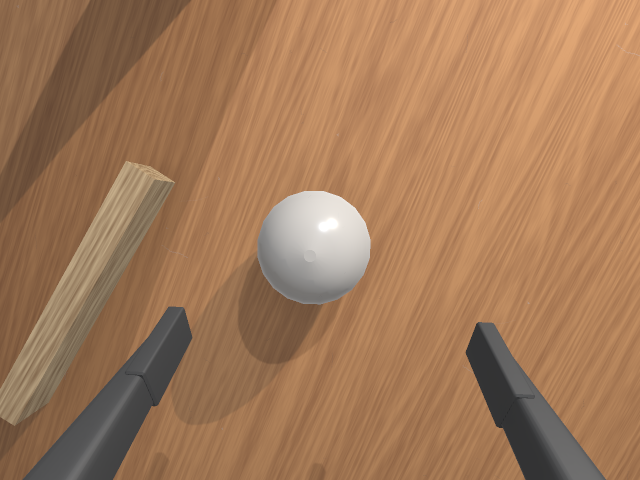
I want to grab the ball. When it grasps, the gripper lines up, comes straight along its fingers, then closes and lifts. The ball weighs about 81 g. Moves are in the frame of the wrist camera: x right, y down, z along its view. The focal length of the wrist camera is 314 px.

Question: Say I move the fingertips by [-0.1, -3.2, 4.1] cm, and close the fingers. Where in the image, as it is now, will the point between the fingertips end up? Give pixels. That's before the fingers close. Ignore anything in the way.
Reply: [322, 232]

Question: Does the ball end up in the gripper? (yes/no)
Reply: no

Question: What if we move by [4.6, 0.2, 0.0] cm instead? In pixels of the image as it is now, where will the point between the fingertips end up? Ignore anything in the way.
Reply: [470, 334]

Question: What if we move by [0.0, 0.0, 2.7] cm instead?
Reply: [325, 310]
